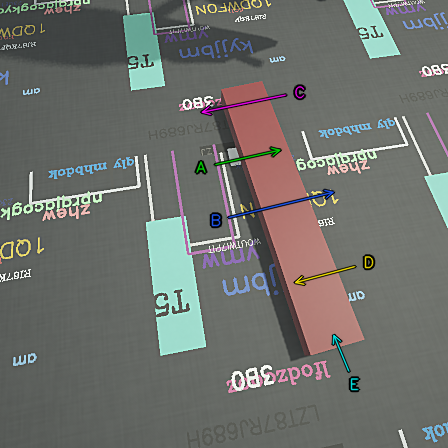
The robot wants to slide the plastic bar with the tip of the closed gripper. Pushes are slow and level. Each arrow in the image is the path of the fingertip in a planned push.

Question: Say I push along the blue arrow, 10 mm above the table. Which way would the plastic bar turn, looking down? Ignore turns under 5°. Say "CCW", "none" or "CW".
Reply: CCW

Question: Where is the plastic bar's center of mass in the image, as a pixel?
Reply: (280, 201)
